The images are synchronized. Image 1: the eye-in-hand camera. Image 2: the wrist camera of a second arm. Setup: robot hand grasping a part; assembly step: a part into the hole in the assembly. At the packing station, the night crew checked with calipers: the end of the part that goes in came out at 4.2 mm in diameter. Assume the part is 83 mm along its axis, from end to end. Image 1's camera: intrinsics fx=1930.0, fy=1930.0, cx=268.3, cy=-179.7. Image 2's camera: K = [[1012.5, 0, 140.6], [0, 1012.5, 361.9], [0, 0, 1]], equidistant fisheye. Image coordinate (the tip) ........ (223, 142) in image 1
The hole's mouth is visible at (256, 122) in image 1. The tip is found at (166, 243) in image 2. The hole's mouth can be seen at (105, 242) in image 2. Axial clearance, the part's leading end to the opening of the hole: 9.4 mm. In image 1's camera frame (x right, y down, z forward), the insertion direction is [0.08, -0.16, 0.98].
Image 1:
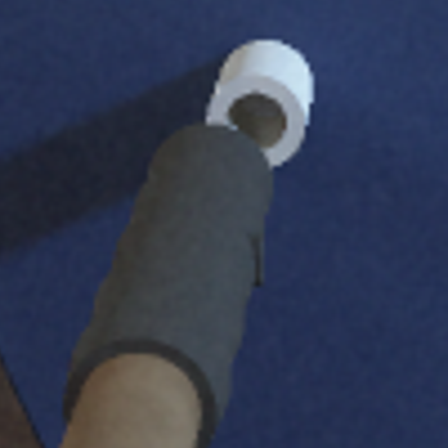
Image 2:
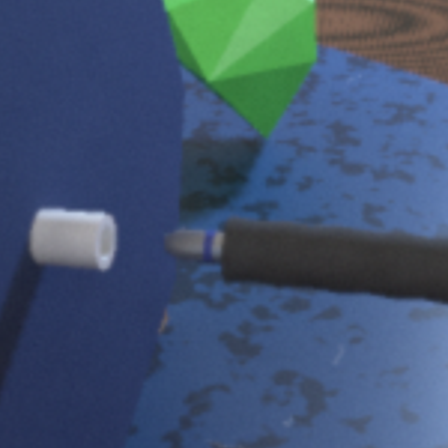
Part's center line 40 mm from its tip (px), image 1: (145, 393)
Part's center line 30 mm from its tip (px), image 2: (392, 265)
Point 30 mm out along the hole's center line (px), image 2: (322, 262)
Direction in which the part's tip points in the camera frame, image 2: [-0.94, -0.12, 0.31]
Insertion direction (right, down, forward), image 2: [-0.94, -0.12, 0.31]
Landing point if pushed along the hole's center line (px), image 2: (100, 237)
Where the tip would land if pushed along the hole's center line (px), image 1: (235, 102)
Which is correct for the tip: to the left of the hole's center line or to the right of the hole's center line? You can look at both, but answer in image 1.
Left
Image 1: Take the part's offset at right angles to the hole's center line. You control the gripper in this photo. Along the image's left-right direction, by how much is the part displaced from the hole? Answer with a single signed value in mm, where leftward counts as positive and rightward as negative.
+1.9 mm
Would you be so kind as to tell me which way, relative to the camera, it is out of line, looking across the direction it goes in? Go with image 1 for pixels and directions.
Toward the camera
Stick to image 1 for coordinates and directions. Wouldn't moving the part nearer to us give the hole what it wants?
No
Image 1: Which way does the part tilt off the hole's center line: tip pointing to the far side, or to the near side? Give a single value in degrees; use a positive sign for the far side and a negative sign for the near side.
0
